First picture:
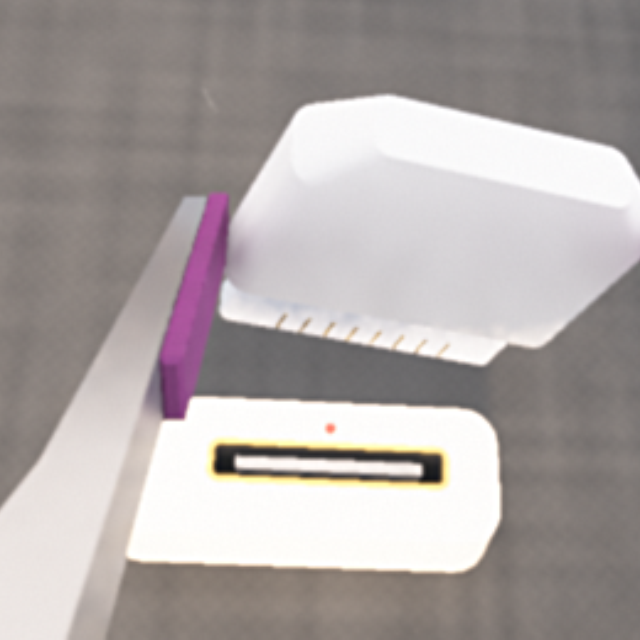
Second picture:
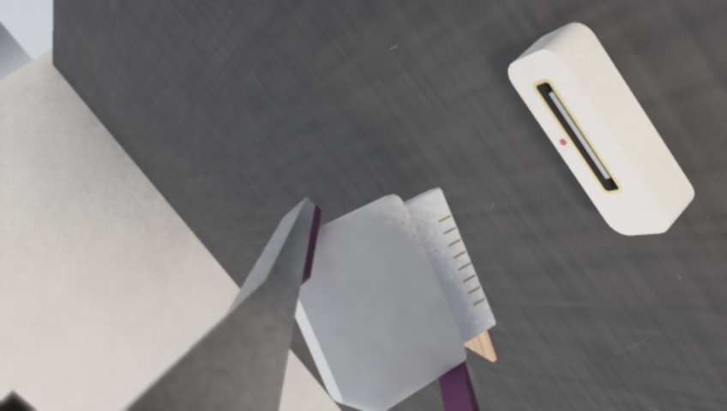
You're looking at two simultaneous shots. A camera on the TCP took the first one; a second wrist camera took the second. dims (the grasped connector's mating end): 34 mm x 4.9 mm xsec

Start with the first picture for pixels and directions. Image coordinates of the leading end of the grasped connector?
(357, 324)
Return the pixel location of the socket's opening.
(329, 463)
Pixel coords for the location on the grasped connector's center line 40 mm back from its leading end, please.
(501, 156)
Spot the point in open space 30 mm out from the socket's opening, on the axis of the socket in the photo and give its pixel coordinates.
(346, 375)
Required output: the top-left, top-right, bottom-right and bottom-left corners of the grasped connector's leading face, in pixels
(222, 280), (485, 329), (486, 366), (219, 318)
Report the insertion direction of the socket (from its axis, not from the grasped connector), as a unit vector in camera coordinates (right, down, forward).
[-0.11, 0.62, 0.78]
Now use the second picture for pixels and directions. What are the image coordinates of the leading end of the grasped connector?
(463, 256)
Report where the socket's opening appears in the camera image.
(577, 138)
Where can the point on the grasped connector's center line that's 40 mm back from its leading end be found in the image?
(314, 338)
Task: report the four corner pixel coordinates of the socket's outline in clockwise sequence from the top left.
(534, 86), (547, 80), (620, 189), (606, 191)
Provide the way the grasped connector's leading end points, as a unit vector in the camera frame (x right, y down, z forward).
[0.82, -0.38, 0.43]
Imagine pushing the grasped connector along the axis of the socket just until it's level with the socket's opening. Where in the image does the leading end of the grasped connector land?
(580, 137)
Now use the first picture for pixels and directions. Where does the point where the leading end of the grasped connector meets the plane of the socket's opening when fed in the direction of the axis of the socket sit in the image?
(329, 471)
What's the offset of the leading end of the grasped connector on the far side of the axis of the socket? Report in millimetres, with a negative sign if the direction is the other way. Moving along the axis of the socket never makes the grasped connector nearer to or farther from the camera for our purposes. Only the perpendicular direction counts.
-1.1
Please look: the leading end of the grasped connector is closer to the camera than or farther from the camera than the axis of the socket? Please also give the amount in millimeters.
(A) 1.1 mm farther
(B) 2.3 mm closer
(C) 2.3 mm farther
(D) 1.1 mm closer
D
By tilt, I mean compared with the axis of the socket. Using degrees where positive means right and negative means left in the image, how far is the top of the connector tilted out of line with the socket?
16°
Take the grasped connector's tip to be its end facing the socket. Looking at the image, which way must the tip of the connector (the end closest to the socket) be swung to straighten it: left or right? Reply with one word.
right
